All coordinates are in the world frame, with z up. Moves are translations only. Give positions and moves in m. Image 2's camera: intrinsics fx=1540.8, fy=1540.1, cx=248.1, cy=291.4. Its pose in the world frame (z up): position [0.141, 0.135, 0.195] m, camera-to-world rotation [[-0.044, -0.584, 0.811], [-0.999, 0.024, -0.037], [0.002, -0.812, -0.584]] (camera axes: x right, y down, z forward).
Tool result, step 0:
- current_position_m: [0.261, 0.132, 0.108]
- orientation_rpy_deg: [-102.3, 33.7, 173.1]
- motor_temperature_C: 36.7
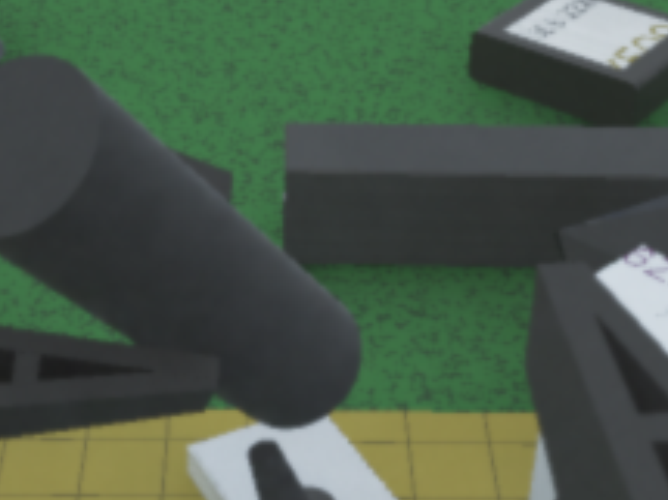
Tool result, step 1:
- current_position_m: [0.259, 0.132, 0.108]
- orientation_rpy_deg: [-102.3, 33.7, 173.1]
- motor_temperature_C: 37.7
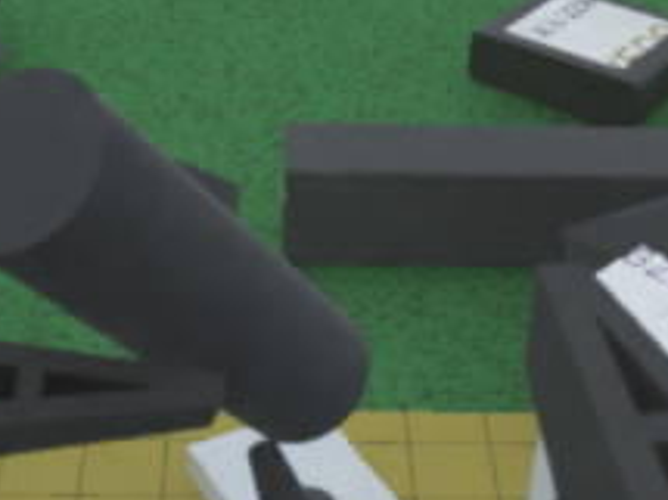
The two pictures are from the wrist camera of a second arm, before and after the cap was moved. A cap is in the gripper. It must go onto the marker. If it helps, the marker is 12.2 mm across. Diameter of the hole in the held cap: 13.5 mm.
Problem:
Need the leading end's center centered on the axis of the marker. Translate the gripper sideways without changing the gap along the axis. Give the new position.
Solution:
[0.256, 0.138, 0.106]
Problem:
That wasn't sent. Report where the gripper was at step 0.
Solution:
[0.261, 0.132, 0.108]
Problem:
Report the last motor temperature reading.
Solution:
37.7 C
